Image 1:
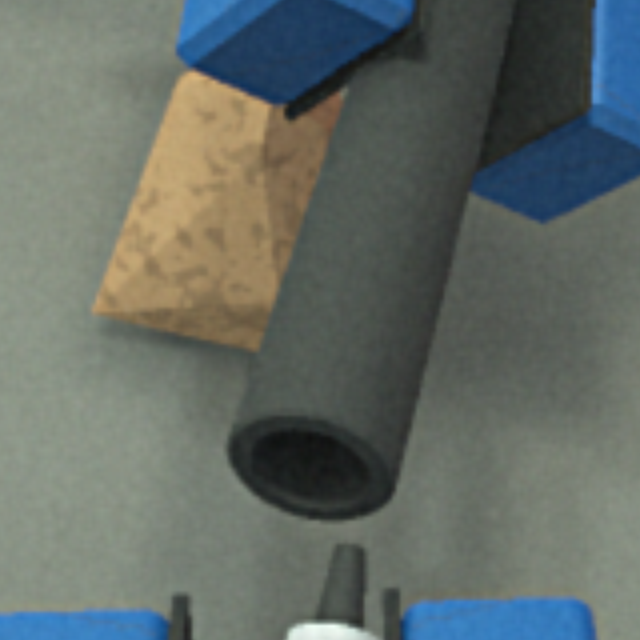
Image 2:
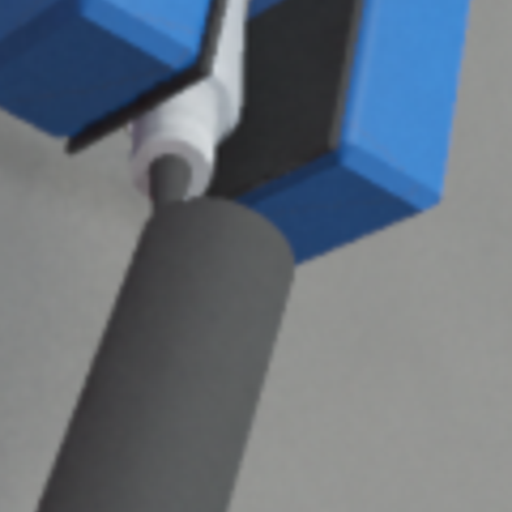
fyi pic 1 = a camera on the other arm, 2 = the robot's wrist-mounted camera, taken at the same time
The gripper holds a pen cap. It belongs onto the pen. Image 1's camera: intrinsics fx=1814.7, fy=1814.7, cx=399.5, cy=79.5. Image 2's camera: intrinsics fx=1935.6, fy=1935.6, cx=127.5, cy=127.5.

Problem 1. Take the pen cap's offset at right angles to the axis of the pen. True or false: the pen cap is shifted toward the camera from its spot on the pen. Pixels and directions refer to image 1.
True
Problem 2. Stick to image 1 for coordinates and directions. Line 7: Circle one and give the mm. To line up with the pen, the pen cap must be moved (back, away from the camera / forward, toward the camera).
Back, away from the camera, 1.8 mm
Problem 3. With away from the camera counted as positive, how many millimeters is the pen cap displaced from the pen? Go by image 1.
-1.8 mm
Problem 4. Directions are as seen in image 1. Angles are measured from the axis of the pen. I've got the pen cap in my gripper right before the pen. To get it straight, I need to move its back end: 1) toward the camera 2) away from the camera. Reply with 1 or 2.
1
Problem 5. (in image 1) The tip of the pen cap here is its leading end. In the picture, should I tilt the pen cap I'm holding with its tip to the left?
No
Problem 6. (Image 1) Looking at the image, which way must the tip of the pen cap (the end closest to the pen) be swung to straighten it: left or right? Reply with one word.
right
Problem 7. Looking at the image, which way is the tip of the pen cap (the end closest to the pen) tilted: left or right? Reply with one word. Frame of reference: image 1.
left
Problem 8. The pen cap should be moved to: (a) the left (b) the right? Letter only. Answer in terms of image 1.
b
